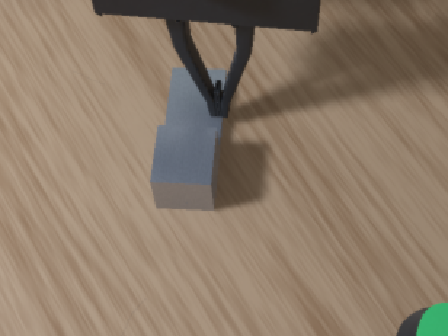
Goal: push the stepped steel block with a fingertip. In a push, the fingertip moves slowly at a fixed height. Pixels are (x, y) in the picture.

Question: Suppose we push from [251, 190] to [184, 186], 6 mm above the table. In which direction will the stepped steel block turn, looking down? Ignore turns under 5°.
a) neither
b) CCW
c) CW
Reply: c
